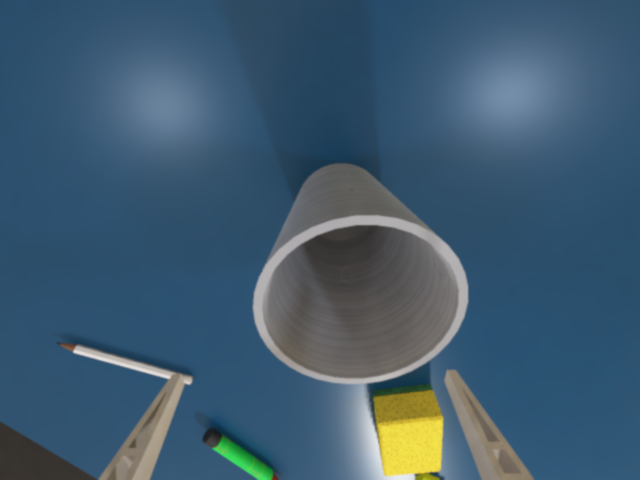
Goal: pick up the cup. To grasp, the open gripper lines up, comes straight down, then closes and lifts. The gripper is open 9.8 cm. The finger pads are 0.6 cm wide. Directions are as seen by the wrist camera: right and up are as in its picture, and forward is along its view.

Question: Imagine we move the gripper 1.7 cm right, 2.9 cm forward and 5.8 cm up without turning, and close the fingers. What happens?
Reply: It's held firmly, and lifts cleanly.

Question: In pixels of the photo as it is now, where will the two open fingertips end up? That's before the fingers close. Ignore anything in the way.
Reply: (246, 225) and (458, 224)
